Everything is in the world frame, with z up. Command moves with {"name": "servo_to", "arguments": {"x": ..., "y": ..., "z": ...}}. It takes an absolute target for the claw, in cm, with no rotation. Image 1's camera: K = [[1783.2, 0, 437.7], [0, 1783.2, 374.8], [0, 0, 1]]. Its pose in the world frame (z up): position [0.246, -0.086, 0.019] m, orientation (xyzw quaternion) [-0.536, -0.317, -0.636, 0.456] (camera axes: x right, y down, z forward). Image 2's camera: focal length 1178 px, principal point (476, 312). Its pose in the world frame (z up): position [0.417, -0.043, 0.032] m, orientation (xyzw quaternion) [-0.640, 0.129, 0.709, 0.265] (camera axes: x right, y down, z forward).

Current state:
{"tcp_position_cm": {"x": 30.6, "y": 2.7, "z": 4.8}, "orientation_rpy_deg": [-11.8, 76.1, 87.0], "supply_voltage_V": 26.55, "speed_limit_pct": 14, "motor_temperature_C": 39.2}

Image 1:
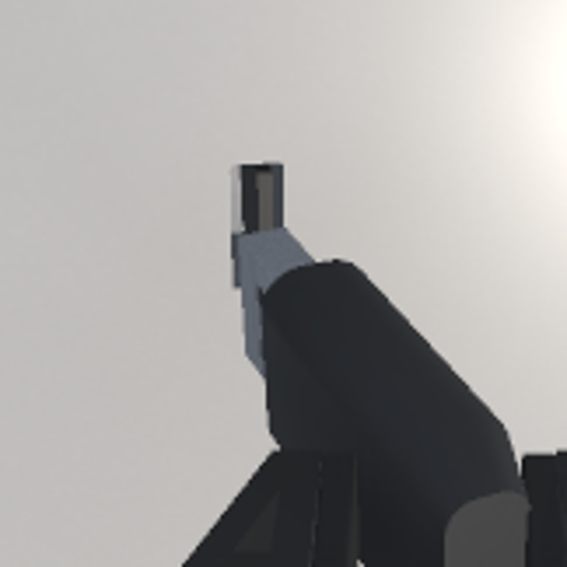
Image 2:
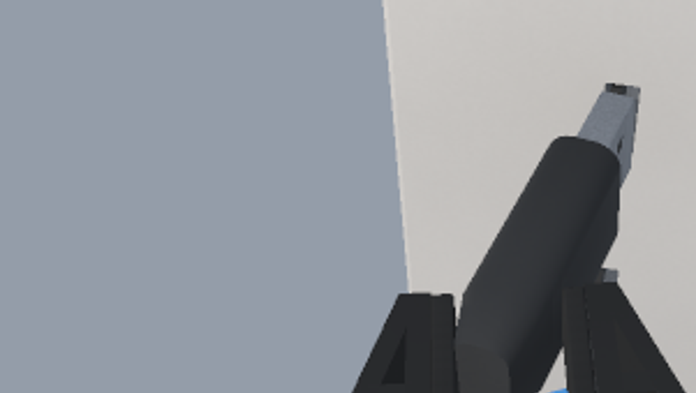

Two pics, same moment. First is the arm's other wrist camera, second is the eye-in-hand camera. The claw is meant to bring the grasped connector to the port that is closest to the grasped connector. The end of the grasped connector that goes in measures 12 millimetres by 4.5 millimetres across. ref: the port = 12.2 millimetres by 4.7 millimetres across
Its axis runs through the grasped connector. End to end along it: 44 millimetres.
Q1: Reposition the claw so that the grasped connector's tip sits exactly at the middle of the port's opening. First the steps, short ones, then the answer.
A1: Now at {"x": 30.6, "y": 2.7, "z": 4.8}
Move by {"x": -0.4, "y": 0.5, "z": 0.0}
x: 30.6 - 0.4 = 30.2
y: 2.7 + 0.5 = 3.2
z: 4.8 + 0.0 = 4.8
So: {"name": "servo_to", "arguments": {"x": 30.2, "y": 3.2, "z": 4.8}}
